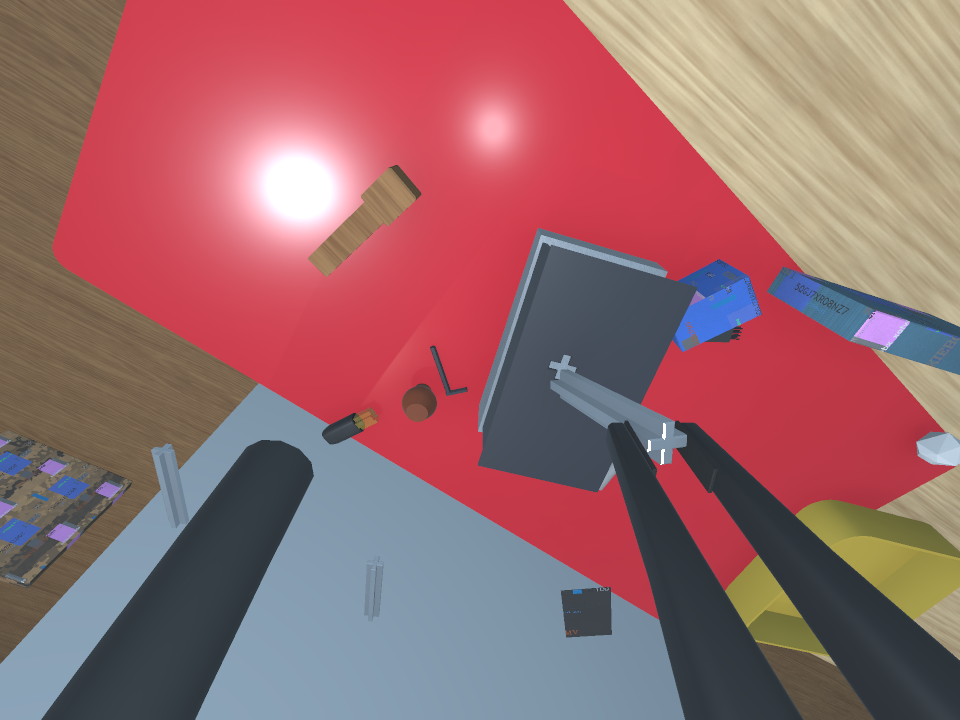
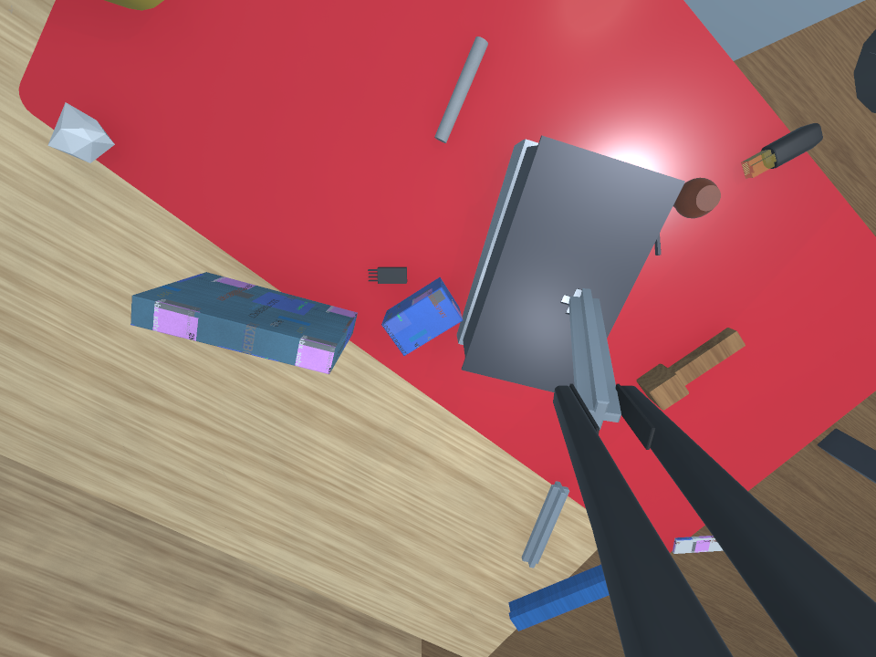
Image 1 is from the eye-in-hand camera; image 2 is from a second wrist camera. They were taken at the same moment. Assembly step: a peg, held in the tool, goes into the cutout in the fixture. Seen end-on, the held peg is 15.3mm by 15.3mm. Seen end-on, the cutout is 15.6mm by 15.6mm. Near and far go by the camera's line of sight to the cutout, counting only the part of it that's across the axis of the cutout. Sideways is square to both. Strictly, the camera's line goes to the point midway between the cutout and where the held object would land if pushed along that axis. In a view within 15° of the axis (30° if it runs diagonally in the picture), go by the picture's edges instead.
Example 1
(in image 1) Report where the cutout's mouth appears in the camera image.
(563, 368)
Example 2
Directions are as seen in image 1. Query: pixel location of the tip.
(563, 383)
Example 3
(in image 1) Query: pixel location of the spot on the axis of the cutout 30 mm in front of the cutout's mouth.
(574, 393)
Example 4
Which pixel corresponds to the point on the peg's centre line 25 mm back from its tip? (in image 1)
(584, 395)
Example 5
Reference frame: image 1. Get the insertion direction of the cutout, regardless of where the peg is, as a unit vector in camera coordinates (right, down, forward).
[0.00, -0.40, 0.91]
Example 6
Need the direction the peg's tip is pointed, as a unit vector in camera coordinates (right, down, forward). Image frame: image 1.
[-0.23, -0.20, 0.95]
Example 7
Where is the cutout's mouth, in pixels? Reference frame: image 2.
(575, 302)
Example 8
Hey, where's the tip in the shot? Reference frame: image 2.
(583, 300)
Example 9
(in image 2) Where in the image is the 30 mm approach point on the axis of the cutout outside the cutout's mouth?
(593, 321)
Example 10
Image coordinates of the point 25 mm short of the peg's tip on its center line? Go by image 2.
(586, 325)
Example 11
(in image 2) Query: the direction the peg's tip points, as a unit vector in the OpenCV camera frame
[0.23, -0.57, 0.79]
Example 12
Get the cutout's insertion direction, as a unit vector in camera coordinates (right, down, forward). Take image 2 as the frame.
[0.00, -0.40, 0.91]
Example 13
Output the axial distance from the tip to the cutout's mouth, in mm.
9
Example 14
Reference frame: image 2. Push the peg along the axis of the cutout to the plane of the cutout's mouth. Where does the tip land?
(578, 294)
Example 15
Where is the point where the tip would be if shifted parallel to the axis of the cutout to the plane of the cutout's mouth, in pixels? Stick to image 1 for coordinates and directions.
(560, 375)
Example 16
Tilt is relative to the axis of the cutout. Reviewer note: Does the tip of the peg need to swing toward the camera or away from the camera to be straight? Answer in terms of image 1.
The tip needs to swing 6° toward the camera.
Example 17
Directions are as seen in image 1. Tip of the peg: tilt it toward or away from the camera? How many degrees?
Toward, 6°
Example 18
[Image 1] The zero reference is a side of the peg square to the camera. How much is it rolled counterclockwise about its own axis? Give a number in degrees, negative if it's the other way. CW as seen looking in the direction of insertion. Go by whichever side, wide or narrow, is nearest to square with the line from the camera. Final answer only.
32
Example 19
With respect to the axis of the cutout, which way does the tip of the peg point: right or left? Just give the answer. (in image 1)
left
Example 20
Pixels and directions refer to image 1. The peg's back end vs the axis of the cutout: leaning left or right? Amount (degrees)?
17° right
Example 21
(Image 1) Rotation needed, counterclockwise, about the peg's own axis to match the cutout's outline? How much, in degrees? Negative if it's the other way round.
-15
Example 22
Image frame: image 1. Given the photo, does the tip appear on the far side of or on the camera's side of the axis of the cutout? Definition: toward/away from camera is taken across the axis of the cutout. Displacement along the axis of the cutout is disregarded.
far side
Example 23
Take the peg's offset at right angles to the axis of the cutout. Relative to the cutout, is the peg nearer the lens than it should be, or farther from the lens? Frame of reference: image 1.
Farther
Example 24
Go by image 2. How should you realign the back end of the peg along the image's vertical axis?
Tilt it up
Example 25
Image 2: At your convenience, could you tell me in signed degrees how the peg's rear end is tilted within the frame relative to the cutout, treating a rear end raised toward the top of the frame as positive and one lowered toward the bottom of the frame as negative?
-12°
